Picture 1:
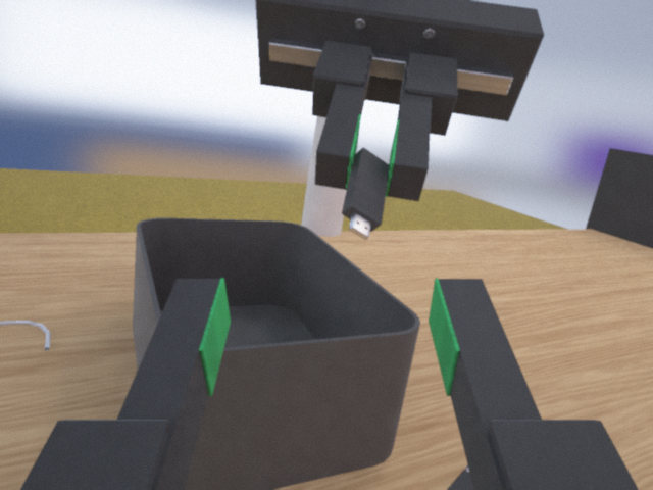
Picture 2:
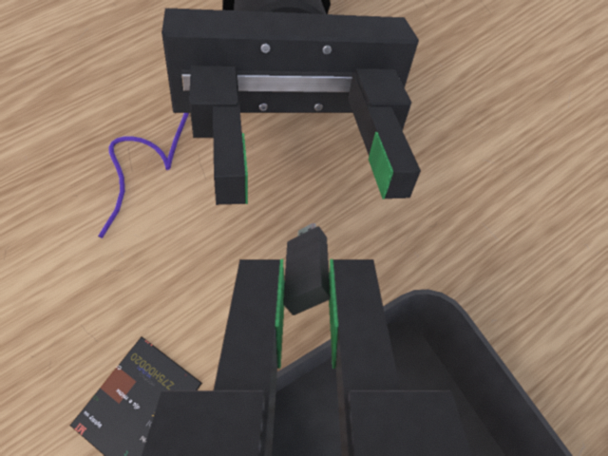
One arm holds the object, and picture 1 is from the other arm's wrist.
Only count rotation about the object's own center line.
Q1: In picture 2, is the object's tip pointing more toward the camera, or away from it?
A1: Away

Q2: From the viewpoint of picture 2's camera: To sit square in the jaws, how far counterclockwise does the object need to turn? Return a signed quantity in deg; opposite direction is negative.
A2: -31

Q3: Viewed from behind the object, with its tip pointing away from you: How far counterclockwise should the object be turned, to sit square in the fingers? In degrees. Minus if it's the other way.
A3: -31

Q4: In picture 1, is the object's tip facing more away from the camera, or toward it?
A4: Toward

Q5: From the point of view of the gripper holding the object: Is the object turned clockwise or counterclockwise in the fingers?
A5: Counterclockwise

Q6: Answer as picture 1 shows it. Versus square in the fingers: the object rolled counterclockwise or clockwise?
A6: Clockwise
